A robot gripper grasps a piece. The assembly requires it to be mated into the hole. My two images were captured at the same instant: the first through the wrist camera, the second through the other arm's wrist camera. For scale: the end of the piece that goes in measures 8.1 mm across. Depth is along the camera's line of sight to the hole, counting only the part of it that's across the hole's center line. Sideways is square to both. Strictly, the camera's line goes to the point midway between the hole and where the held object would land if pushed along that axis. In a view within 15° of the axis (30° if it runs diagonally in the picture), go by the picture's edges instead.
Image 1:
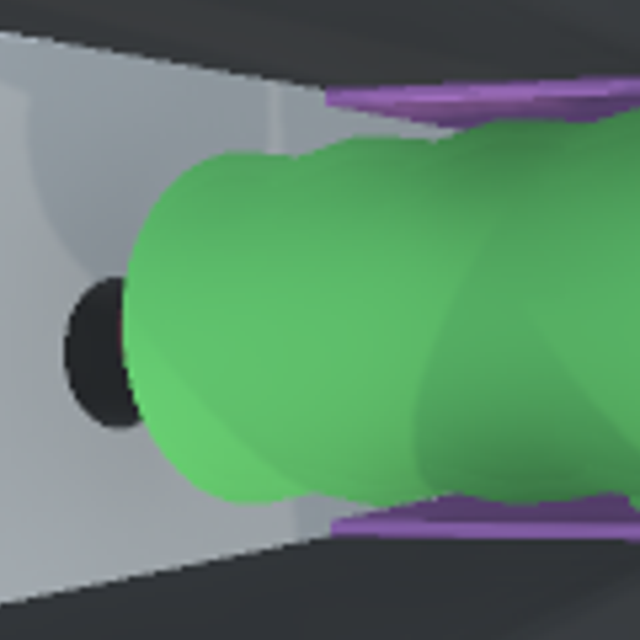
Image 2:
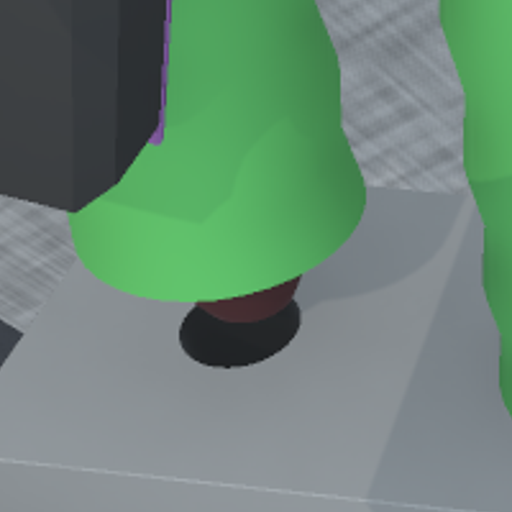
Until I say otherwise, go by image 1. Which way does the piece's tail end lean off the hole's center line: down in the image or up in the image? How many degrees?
up, 2°
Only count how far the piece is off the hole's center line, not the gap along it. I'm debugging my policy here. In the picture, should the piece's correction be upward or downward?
Downward
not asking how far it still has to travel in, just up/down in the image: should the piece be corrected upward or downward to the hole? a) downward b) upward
a
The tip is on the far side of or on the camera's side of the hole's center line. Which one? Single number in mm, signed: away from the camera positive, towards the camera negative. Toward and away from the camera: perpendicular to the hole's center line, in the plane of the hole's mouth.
0.9
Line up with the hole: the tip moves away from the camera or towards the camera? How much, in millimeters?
towards, 0.9 mm
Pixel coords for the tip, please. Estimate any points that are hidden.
[159, 333]
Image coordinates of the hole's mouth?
[120, 352]
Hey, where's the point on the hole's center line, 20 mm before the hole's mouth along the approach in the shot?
[366, 353]
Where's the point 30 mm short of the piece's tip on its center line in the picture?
[561, 309]
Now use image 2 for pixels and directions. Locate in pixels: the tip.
[250, 293]
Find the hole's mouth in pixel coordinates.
[240, 325]
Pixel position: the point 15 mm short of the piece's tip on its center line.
[195, 120]
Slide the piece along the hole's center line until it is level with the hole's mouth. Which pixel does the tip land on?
[258, 316]
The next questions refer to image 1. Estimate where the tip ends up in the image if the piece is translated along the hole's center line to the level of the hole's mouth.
[132, 333]
